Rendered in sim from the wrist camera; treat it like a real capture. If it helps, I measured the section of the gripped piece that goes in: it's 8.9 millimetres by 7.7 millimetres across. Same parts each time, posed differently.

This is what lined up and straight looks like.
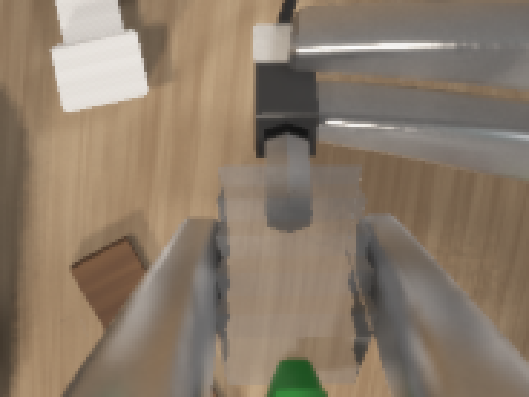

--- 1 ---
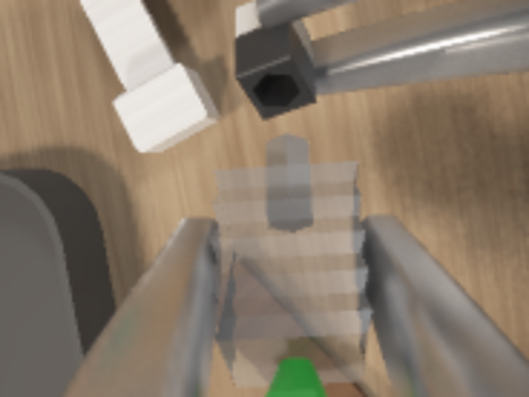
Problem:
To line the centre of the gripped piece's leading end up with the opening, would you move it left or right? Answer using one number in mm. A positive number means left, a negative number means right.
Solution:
1

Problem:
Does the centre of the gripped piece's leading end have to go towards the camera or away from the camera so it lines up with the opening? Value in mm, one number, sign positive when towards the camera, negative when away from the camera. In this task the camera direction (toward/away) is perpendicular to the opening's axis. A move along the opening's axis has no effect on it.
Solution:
3

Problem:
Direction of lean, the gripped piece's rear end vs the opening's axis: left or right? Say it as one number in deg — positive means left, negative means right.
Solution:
0.6

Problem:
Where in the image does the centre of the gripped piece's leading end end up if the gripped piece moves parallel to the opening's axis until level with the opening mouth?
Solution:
x=284, y=103

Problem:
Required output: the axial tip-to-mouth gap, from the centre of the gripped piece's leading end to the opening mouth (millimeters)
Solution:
12 mm
